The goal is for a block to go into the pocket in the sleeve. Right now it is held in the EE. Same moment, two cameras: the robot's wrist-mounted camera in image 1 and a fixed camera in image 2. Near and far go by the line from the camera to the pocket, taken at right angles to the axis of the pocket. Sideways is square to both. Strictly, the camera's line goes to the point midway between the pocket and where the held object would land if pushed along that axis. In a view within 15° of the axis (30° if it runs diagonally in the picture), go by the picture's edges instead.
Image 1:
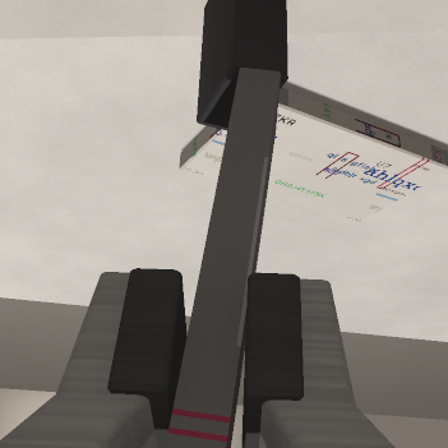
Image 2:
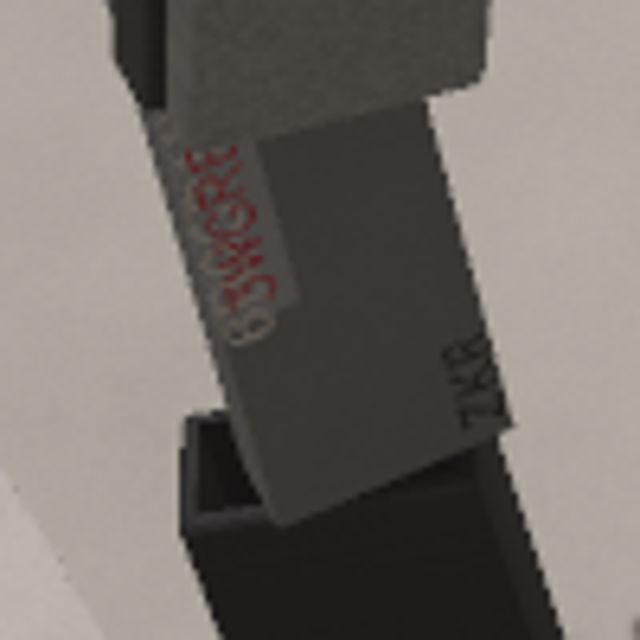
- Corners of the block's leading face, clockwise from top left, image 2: (260, 477), (474, 386), (503, 433), (287, 526)
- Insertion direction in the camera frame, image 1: [0.02, -0.85, 0.53]
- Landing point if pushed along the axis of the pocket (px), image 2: (384, 464)
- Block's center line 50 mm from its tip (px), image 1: (215, 363)
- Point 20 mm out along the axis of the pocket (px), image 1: (237, 194)
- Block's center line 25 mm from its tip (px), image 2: (306, 189)
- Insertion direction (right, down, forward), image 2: [0.11, 0.74, 0.66]
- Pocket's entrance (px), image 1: (240, 102)
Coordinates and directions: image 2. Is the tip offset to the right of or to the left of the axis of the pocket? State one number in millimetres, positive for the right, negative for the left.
3.4
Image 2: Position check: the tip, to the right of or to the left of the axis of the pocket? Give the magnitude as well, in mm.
Right, 3.4 mm
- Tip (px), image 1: (259, 98)
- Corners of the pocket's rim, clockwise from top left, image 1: (238, 69), (279, 81), (241, 131), (203, 122)
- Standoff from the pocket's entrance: 1.0 mm
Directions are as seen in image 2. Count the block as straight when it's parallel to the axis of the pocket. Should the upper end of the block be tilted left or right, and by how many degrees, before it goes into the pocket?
Left, 3 degrees
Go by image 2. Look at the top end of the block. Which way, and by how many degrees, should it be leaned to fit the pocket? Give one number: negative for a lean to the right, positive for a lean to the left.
+3°
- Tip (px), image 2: (381, 455)
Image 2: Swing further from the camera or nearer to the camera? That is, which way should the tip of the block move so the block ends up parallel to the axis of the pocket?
Further
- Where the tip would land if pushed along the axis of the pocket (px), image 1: (259, 94)
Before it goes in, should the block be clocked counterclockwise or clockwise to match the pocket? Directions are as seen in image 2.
clockwise
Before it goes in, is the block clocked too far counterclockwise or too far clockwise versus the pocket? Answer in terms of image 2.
counterclockwise
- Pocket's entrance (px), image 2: (327, 448)
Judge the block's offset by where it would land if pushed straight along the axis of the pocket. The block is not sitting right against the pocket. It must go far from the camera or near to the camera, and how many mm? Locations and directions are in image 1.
Far from the camera, by 2.9 mm.
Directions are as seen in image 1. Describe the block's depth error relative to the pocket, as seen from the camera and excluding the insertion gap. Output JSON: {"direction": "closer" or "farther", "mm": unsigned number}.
{"direction": "closer", "mm": 2.9}
